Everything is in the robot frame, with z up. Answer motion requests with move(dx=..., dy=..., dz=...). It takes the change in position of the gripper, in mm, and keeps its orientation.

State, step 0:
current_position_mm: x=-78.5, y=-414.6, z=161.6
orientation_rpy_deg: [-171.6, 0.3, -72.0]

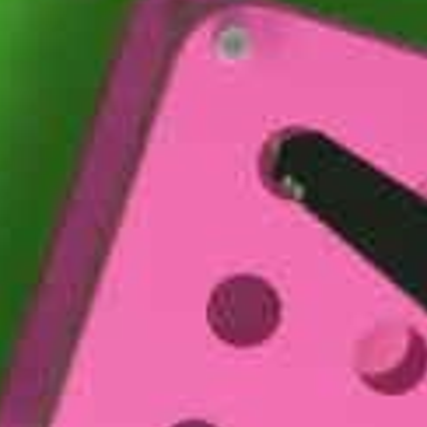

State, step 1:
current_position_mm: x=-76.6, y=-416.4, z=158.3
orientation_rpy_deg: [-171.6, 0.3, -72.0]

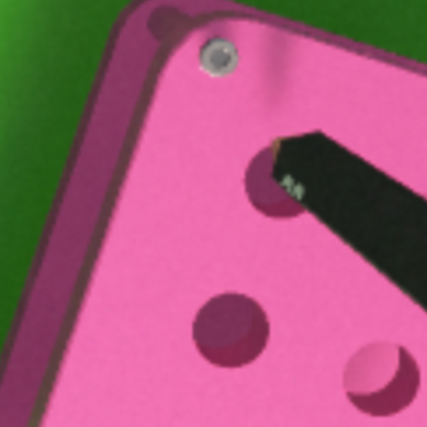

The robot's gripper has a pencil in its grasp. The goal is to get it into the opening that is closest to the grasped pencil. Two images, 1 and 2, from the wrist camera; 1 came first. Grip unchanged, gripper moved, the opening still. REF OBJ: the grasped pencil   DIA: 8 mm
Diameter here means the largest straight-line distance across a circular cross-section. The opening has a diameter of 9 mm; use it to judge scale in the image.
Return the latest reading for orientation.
[-171.6, 0.3, -72.0]
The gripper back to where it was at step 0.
move(dx=-1.9, dy=1.8, dz=3.3)
